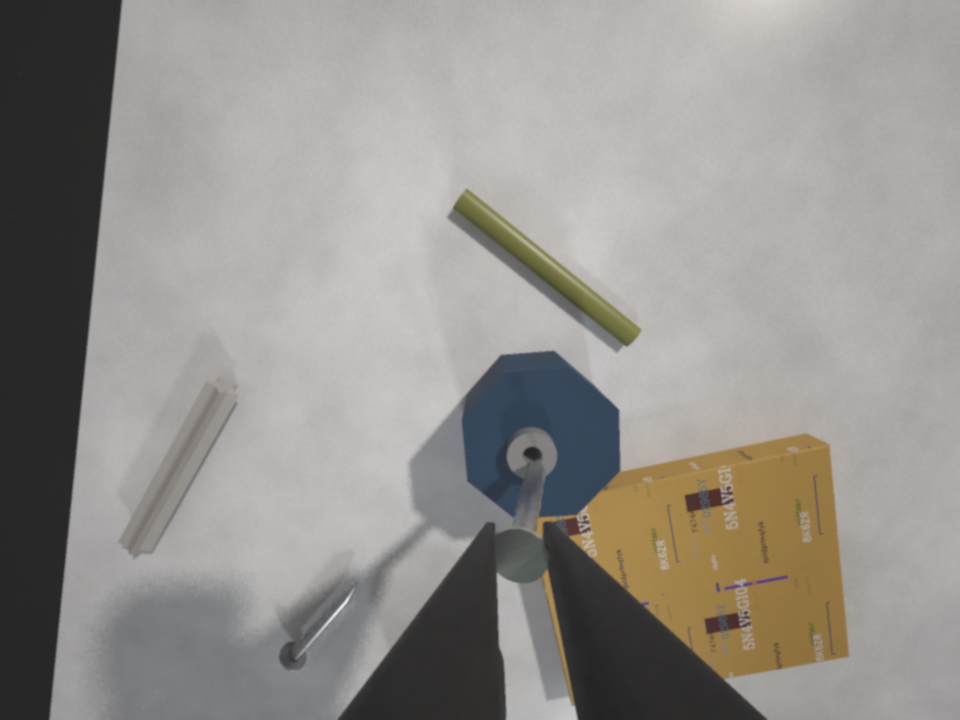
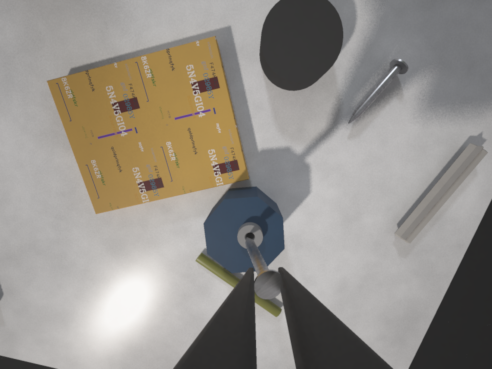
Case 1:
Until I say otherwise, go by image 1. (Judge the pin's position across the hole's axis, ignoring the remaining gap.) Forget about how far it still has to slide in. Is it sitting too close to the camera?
No

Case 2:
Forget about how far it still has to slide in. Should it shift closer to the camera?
Yes

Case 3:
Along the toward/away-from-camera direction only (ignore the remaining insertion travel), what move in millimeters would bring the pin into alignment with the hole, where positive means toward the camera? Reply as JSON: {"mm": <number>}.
{"mm": 0.8}

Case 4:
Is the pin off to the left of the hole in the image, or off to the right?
It's off to the right.

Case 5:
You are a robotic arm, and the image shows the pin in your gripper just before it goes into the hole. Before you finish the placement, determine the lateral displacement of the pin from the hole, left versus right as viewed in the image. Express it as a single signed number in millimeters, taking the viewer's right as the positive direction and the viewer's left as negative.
+1.6 mm

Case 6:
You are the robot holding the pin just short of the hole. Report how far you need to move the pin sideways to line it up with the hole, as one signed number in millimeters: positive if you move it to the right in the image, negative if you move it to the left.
-1.6 mm

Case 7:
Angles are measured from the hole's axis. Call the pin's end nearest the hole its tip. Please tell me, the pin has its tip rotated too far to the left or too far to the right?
Too far to the right.
